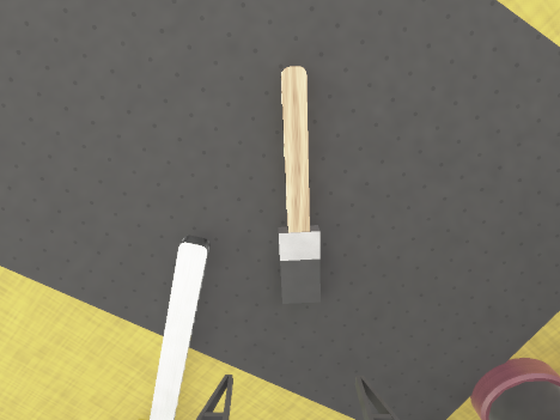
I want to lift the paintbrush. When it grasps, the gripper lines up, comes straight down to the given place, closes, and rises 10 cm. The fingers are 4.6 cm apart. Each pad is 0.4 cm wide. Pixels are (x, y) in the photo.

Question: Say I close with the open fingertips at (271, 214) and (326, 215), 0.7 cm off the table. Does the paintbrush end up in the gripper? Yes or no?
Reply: Yes
